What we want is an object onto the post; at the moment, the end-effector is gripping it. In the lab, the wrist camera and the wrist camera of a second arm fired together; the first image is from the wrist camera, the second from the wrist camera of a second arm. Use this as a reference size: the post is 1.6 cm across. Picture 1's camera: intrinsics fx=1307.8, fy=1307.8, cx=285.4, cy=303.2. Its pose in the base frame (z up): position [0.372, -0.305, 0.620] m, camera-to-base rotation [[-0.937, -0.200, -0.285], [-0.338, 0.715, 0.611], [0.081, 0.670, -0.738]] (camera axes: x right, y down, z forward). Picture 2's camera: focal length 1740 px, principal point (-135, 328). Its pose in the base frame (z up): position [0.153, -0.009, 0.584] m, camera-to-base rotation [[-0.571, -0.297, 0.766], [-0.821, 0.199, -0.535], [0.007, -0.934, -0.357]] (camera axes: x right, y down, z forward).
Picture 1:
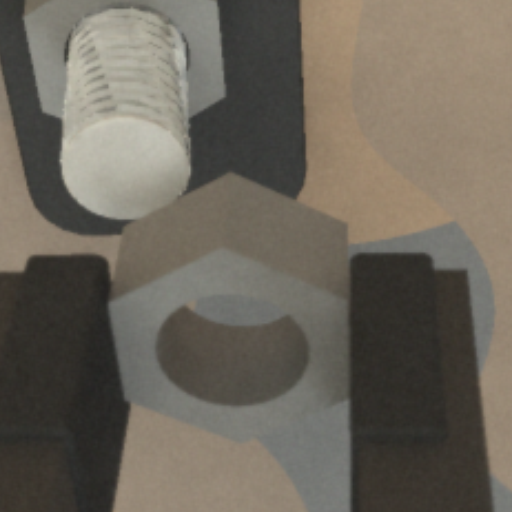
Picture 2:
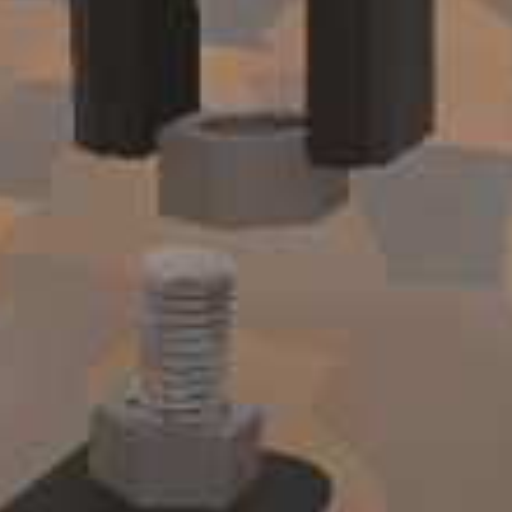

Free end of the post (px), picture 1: (125, 172)
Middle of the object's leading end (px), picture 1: (239, 273)
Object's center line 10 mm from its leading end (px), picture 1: (234, 330)
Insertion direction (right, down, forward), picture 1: [-0.08, -0.67, 0.74]
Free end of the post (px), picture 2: (189, 260)
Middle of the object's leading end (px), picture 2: (253, 209)
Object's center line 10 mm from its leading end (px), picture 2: (252, 146)
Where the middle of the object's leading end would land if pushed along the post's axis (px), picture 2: (246, 285)
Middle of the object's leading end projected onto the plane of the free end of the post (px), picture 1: (234, 206)
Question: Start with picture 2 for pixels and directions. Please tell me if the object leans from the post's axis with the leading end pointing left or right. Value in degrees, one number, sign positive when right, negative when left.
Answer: 6
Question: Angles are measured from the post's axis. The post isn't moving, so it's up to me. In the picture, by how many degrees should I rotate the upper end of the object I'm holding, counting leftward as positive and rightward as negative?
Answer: -6°
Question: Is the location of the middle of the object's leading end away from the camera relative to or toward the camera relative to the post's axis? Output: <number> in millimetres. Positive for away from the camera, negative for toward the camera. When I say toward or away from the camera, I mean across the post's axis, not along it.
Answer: -10.7
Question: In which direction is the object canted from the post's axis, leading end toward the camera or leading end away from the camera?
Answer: Toward
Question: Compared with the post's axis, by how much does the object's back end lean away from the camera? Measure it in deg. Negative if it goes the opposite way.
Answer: 3
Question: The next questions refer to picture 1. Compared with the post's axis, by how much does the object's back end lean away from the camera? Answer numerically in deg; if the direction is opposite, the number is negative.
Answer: -1
